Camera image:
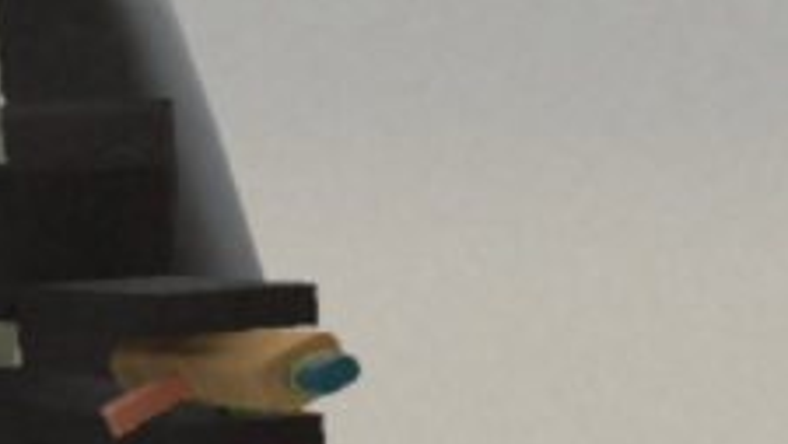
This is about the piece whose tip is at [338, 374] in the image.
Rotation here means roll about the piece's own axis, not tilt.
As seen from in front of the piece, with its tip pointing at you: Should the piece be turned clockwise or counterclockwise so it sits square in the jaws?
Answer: clockwise

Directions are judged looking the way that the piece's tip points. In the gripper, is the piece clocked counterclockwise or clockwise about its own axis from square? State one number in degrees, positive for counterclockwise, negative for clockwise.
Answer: -22

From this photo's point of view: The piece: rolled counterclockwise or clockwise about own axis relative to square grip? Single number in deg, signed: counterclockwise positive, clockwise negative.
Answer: 22
